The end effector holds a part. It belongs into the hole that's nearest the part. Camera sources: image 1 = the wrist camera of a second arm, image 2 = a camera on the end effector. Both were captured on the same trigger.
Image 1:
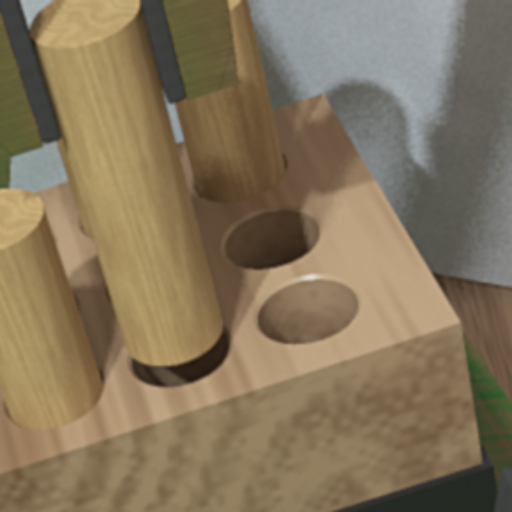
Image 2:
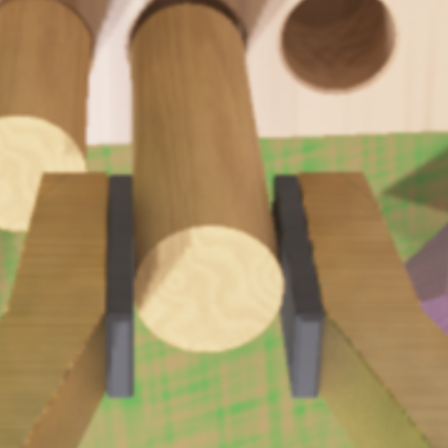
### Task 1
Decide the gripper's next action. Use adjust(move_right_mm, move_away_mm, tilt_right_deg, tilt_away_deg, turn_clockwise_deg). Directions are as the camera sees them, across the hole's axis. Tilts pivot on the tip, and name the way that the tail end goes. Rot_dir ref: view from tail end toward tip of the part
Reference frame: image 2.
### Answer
adjust(0.0, 0.1, 0, 0, 0)
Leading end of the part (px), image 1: (173, 332)
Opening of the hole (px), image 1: (179, 351)
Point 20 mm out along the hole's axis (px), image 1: (147, 241)
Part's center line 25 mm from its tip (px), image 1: (133, 190)
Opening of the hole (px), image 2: (186, 45)
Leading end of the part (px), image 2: (187, 57)
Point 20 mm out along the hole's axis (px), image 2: (192, 119)
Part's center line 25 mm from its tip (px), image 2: (196, 154)
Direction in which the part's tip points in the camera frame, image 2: [-0.01, -0.49, 0.87]
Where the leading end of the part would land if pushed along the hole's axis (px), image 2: (186, 45)
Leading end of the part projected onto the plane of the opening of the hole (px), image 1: (179, 351)
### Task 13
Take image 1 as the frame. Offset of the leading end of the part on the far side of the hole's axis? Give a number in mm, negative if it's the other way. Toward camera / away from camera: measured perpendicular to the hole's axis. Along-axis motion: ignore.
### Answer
0
